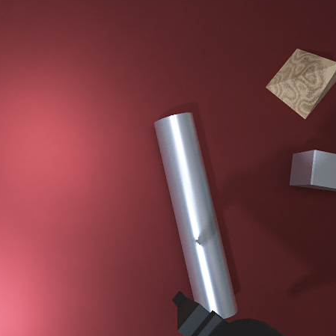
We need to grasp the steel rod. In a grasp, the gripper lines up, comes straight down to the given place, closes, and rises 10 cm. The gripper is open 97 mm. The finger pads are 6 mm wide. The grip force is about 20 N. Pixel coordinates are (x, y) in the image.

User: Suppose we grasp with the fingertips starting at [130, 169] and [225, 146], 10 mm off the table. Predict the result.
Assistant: It swings in the fingers, since they grip too far from its center of mass.
